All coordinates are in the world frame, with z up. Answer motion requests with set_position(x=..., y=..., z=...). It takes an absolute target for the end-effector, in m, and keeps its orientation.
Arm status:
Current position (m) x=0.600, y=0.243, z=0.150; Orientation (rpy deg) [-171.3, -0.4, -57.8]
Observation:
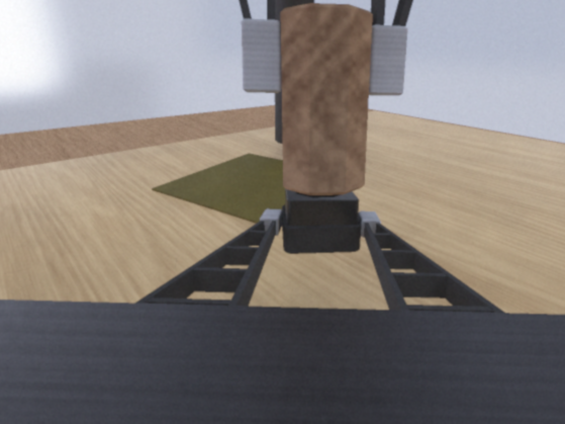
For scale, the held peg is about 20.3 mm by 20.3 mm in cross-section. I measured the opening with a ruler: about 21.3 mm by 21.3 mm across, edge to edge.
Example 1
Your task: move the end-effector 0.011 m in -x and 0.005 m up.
set_position(x=0.589, y=0.243, z=0.155)
